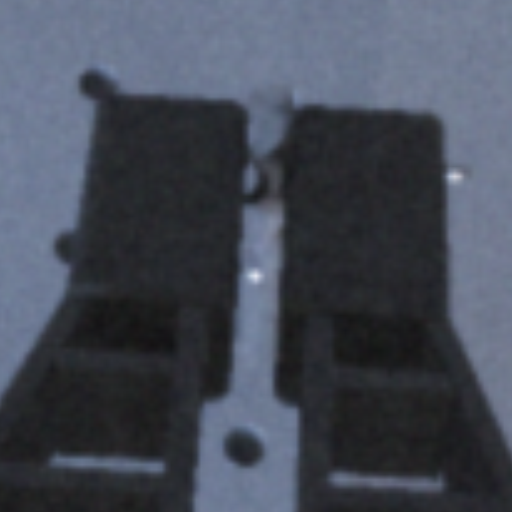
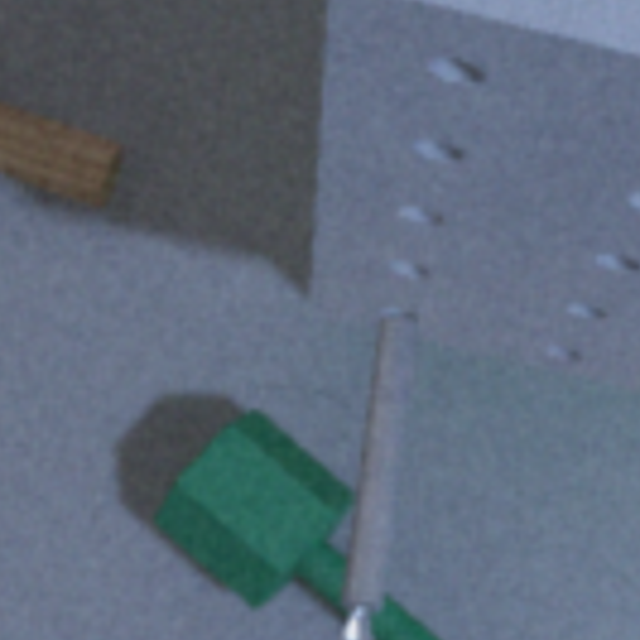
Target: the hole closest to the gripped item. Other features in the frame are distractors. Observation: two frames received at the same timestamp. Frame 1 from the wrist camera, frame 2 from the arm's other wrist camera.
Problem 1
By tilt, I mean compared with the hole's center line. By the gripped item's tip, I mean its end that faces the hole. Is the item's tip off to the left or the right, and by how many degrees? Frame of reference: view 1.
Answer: The right, 3.6°

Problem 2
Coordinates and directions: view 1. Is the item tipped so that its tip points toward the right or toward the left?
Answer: Its tip points toward the right.

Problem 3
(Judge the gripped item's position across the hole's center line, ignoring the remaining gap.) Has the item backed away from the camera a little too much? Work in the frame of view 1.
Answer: Yes

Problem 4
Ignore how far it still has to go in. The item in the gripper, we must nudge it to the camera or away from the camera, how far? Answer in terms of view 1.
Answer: To the camera, 3.1 mm.

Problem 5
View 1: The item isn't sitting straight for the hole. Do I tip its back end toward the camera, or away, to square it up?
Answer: Away

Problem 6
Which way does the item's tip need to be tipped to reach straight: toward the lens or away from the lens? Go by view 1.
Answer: Toward the lens, by 6.6°.

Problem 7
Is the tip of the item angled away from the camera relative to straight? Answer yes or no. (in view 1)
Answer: yes
